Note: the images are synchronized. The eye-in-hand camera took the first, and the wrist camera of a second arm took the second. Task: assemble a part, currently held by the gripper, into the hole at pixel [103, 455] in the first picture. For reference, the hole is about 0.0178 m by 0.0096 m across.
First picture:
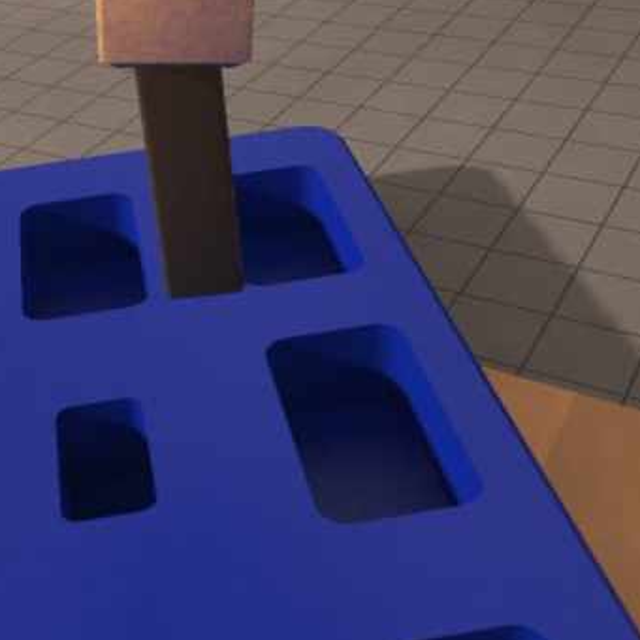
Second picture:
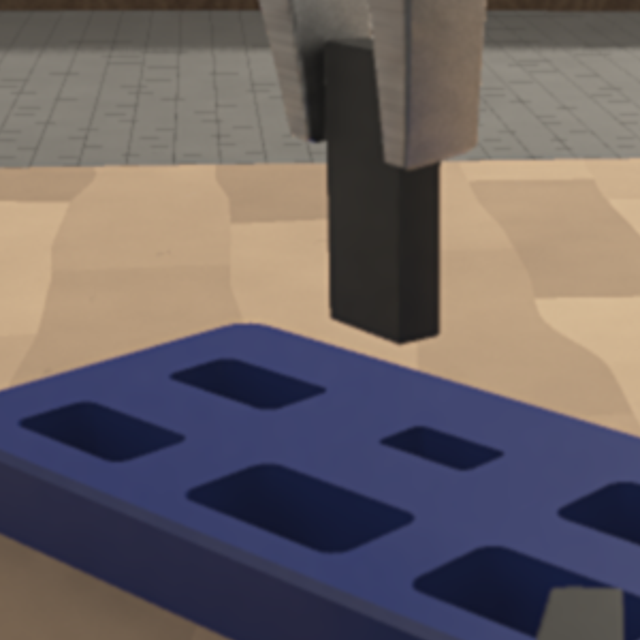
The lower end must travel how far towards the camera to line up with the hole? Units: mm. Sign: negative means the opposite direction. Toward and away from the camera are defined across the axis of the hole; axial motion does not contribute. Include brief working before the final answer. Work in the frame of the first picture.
The first picture: lower end at [204, 254], hole at [103, 455]
The second picture: lower end at [384, 328], hole at [441, 447]
Let g be the gap along the axis, d the offset away from the first picture's camera, and s the offset to the right in the first picture
s ≈ 12.7 mm
In the first picture it looks 17.1 mm out along the axis: 0.76 g + 0.65 d - 0.04 s = 17.1
In the second picture it looks 16.0 mm out along the axis: 0.93 g - 0.26 d - 0.26 s = 16.0
Solving: g = 21.3 mm, d = 2.1 mm
=> 2.1
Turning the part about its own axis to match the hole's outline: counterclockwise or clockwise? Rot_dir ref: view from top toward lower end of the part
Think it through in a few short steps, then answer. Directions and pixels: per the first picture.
Across its lower end, its midline runs from [171, 257] to [236, 251]
Matched to the hole, that would run from [172, 259] to [236, 248]
So it's rolled about 7° clockwise
=> counterclockwise
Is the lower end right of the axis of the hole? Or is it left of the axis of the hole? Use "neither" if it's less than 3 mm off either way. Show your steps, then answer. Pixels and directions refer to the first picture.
Lower end at [204, 254], hole at [103, 455]
Gap along the axis ≈ 21.4 mm
Pushed straight in, it lands at [221, 425]
Its miss has a component of 120.9 px right
Scale that way ≈ 9.51 px/mm
Offset = 120.9 / 9.51 = 12.7 mm
=> right
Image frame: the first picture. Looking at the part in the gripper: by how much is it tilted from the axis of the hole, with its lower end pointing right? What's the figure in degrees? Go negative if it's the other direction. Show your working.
Lower end at [204, 254]
10 mm back along its center line: [192, 164]
If it were straight, that would be at [194, 164]
The difference has a component of 2.0 px left
At about 10.62 px/mm, that's 2.0 / 10.62 = 0.2 mm
Its top leans asin(0.2 / 10) = 1° that way, so its lower end points right
=> 1
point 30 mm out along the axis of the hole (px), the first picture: [62, 206]
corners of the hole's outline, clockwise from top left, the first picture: [54, 409], [140, 395], [159, 508], [61, 524]
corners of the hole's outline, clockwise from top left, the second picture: [373, 441], [419, 424], [509, 453], [464, 472]
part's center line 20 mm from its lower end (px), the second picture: [383, 179]
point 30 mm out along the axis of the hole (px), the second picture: [439, 245]
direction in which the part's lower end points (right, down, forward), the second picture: [-0.04, 0.93, 0.36]
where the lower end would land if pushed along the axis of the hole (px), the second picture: [387, 476]
